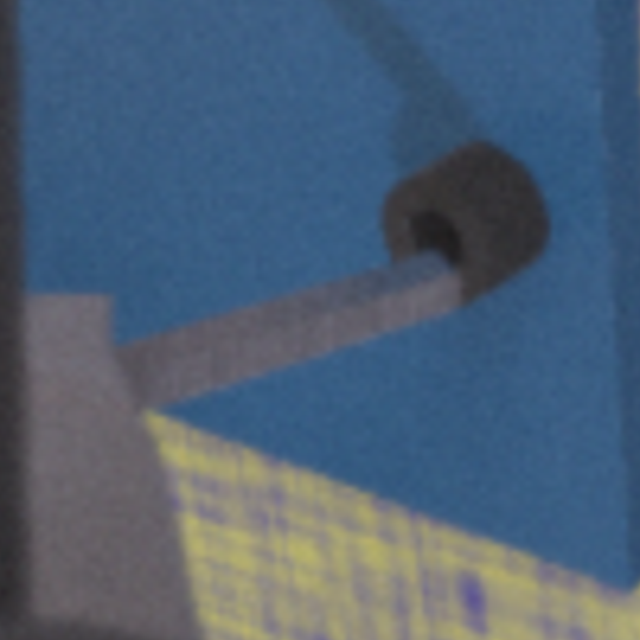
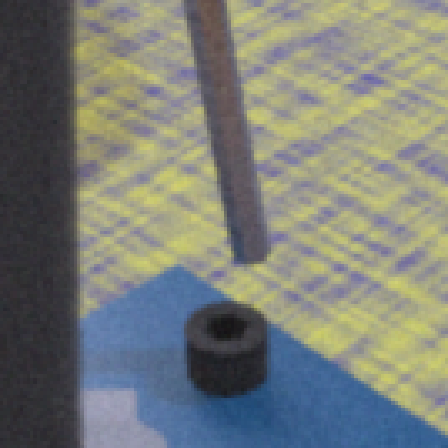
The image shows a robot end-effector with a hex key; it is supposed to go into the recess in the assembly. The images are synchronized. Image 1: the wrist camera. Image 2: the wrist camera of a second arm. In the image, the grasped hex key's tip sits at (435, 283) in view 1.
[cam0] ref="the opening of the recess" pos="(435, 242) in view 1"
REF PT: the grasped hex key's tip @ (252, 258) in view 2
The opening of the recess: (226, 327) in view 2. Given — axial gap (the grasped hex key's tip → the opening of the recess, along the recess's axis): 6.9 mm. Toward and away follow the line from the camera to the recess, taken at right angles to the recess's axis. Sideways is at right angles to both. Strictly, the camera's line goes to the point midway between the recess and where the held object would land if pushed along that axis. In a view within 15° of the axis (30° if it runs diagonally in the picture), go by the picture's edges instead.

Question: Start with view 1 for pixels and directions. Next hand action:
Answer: Tilt the hex key's back end 10° toward the bottom of the picture and 8° to the far side, pivoting on its leading end. Roll it 3° clockwise, as seen from its back end. Move the hex key 3 mm toward the top of the picture and 6 mm to the far side. Then slide it straight in.
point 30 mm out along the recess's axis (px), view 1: (149, 417)
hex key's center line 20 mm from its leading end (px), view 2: (224, 109)
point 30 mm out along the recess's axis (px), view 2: (218, 120)
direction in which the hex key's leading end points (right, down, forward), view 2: [0.16, 0.83, 0.53]
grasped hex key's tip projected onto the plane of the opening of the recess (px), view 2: (253, 301)
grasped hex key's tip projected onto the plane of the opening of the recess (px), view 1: (496, 245)

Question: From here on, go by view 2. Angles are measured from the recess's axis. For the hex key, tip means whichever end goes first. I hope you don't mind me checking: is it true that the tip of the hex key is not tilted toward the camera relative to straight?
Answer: No
